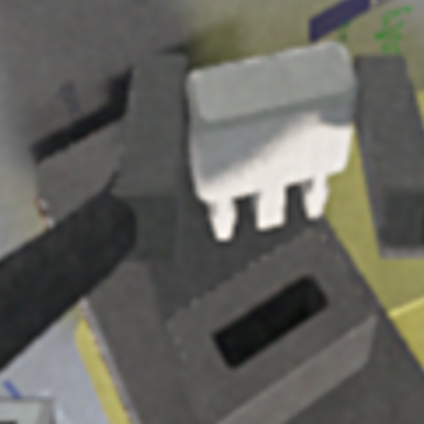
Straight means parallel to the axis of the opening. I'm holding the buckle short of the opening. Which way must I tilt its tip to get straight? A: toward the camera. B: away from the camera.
A
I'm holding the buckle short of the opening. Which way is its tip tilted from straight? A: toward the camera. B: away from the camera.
B
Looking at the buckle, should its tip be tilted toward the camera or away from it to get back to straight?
toward
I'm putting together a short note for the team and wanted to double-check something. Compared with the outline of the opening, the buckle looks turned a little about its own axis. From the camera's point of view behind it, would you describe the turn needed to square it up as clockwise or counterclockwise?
Counterclockwise
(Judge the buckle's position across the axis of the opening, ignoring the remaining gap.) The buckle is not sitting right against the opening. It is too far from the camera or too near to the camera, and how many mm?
Too far from the camera, by 9 mm.
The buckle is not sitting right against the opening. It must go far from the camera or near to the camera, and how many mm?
Near to the camera, by 9 mm.
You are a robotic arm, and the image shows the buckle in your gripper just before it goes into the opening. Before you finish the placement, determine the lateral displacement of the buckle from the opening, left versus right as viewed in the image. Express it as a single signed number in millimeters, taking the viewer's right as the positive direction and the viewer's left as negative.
-1 mm
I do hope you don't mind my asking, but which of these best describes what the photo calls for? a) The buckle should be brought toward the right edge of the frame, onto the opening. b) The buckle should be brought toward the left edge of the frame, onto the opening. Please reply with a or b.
a
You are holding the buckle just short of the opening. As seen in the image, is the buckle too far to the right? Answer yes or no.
No
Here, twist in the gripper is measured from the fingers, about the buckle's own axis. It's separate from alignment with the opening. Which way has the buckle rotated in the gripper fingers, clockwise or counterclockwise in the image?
Counterclockwise
